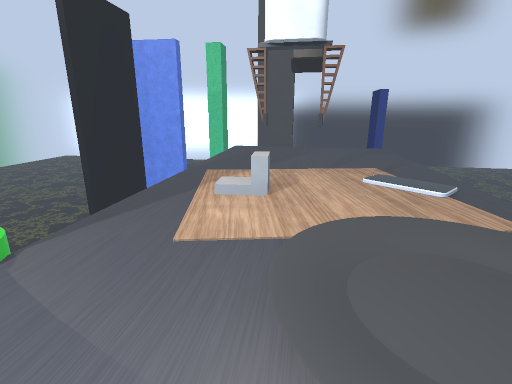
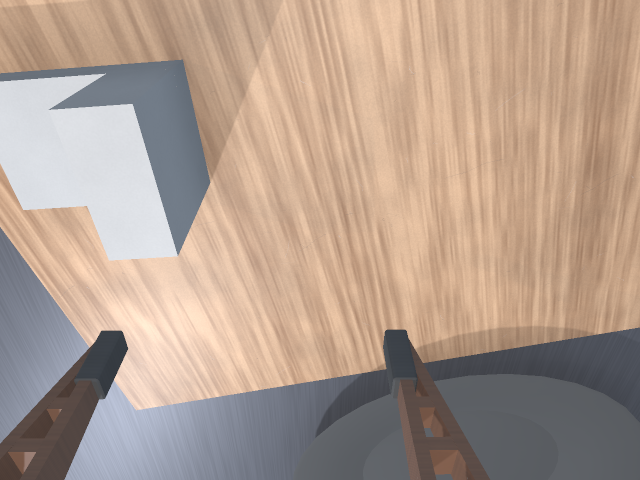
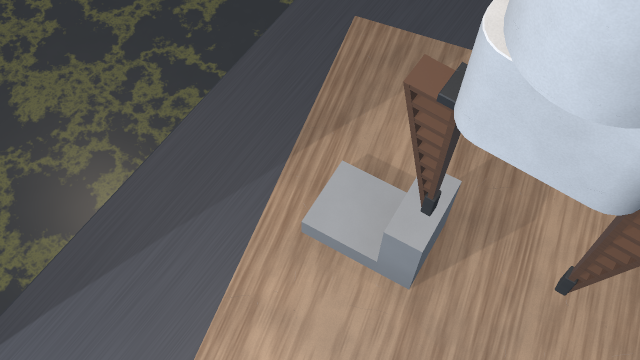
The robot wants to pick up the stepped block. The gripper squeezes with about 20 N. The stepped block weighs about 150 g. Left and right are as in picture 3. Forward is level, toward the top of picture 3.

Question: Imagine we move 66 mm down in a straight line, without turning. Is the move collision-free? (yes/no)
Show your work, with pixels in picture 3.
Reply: Path of the gripper's tip: (493, 247) to (468, 290)
Height above the table: 111 mm to 44 mm
After 47 mm, a finger hits the stepped block at (423, 241).
Answer: no
